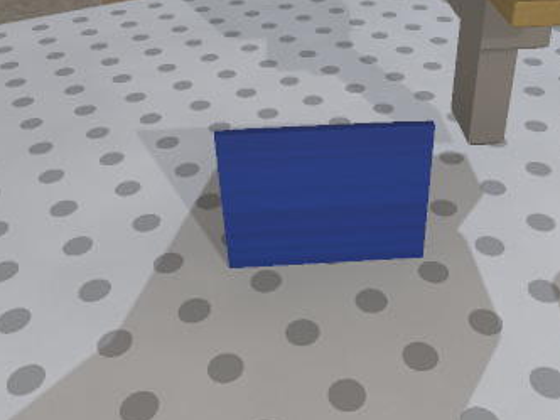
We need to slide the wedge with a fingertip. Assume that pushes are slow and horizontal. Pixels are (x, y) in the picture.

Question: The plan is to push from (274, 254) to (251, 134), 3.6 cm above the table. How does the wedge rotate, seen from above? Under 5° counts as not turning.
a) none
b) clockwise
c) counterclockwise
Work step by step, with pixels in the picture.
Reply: In the picture, it goes mostly up.
The center of mass is at (319, 168). Projected to the push's height, it's at (318, 103).
The push's line passes left of the center of mass.
Pushing up, left of the center of mass, turns it clockwise.
Answer: b
